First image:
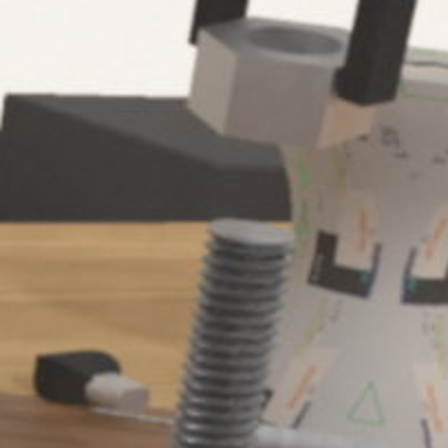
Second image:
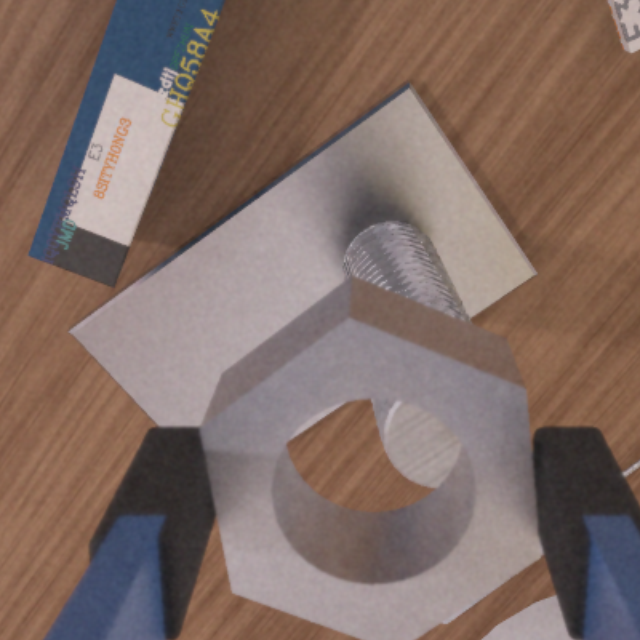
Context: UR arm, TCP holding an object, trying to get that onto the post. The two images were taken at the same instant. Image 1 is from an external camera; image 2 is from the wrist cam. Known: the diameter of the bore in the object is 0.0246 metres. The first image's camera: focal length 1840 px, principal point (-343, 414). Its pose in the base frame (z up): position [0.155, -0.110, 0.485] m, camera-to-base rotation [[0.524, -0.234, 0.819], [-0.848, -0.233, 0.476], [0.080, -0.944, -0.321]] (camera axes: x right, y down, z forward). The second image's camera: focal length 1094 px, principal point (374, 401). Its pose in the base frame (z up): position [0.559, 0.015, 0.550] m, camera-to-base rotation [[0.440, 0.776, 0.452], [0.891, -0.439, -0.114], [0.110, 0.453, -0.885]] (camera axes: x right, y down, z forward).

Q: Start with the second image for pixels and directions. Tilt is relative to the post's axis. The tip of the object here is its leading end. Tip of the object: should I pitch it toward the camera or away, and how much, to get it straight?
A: Toward, 8°

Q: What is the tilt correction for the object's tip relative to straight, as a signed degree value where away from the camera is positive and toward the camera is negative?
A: -8°
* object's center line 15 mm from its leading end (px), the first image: (288, 62)
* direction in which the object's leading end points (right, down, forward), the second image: [0.00, -0.35, 0.94]
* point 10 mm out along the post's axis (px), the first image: (259, 192)
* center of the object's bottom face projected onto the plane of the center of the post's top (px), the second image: (351, 335)
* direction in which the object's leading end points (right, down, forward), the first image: [-0.04, 0.88, 0.47]
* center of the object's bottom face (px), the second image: (373, 431)
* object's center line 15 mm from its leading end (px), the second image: (373, 476)

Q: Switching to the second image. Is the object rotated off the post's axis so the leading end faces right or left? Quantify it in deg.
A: 4° right

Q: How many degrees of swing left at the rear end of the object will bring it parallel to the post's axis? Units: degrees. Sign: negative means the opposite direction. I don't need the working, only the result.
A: -4

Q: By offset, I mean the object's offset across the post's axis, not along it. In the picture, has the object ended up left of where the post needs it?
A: Yes
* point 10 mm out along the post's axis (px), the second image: (460, 462)
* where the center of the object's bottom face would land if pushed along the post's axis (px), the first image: (252, 248)

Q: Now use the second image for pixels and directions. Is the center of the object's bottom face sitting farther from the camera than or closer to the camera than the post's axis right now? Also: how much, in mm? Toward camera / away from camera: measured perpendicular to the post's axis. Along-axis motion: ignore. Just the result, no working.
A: 23.3 mm closer

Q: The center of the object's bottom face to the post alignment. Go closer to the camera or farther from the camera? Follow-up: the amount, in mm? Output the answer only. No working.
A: 23.3 mm farther
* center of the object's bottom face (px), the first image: (276, 120)
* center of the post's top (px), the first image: (252, 229)
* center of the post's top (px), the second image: (449, 434)
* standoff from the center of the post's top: 33.0 mm
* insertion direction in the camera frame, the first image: [-0.08, 0.94, 0.32]

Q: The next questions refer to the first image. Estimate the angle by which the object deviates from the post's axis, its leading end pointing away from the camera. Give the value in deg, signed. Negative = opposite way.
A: +9
